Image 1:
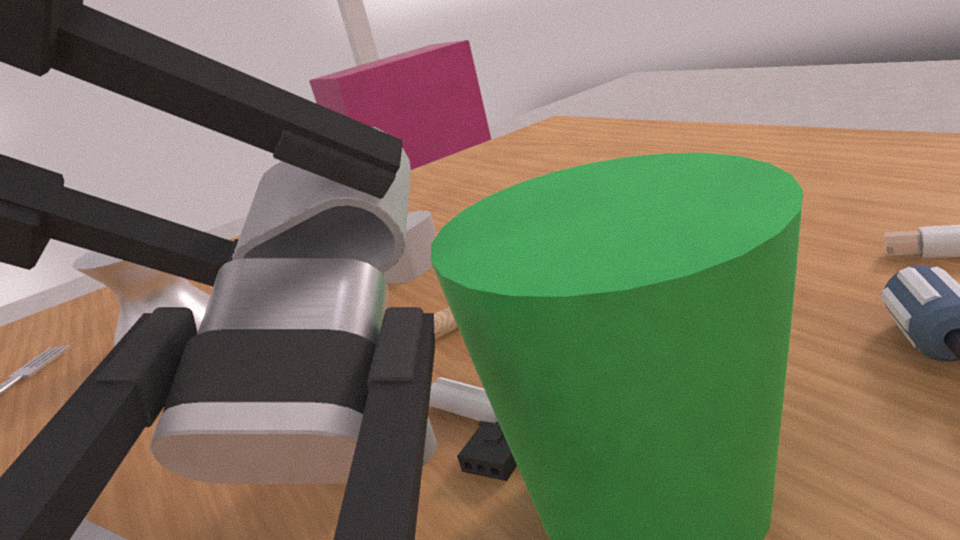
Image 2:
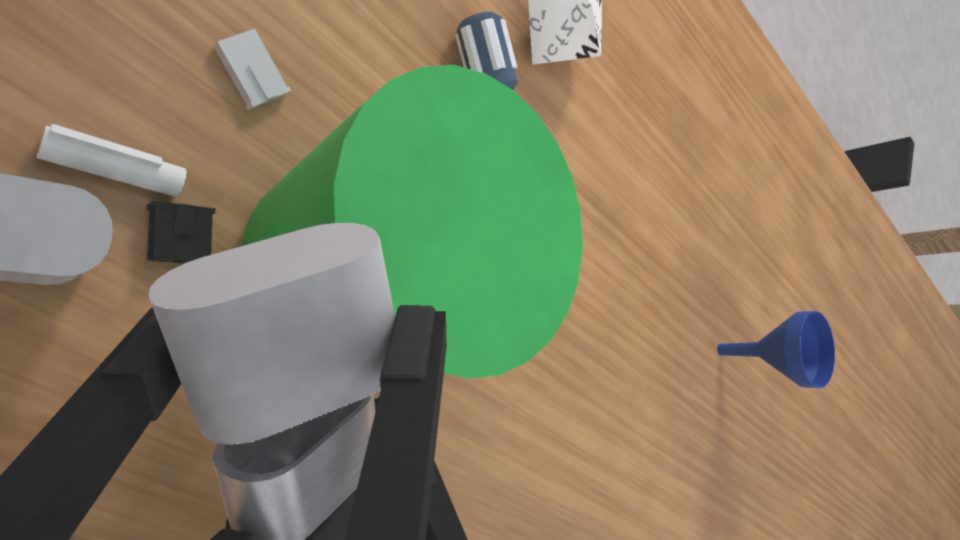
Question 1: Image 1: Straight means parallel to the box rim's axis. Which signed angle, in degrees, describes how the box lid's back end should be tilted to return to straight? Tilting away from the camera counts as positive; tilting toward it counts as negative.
-5.7°
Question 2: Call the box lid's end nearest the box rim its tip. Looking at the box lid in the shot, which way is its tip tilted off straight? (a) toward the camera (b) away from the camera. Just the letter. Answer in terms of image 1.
a
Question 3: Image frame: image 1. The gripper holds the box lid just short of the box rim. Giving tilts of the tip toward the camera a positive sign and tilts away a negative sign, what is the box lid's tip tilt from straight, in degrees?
+5.7°
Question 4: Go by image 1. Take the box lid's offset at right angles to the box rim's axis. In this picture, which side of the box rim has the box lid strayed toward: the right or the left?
It has strayed toward the right.
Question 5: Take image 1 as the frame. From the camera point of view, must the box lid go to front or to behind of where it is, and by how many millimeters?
To behind, 2 mm
